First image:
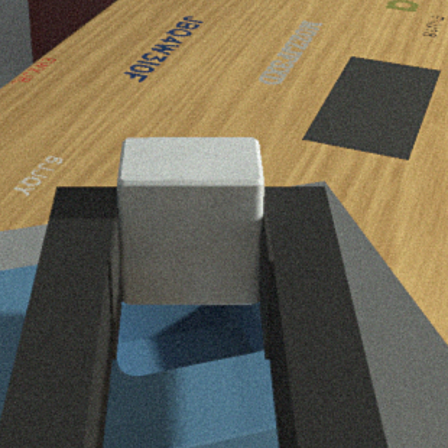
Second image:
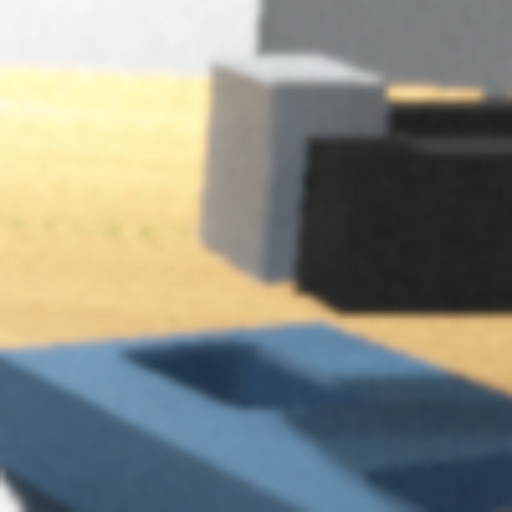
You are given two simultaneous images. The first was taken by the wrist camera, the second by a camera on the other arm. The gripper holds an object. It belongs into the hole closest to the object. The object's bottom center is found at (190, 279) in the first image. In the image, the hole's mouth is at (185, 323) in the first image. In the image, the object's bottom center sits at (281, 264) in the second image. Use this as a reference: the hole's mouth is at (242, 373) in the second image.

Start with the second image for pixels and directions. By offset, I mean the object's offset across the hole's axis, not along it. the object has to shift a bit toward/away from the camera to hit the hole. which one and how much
toward, 3 mm
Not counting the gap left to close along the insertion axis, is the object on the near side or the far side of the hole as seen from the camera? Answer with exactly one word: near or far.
far
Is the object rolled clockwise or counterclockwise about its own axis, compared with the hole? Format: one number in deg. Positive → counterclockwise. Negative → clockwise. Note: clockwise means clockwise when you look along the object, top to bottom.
-15
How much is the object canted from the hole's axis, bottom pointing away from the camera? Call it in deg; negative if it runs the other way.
0
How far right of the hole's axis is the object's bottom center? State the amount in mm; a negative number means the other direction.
4
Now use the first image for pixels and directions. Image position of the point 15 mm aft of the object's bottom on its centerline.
(190, 219)
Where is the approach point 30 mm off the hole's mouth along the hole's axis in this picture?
(184, 210)
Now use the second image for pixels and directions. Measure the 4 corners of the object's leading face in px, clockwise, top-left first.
(199, 245), (300, 245), (369, 284), (261, 285)
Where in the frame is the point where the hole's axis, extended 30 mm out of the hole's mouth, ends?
(257, 176)
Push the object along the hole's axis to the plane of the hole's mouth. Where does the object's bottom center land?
(273, 370)
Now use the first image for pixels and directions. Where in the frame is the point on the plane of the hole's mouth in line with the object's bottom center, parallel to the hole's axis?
(191, 340)
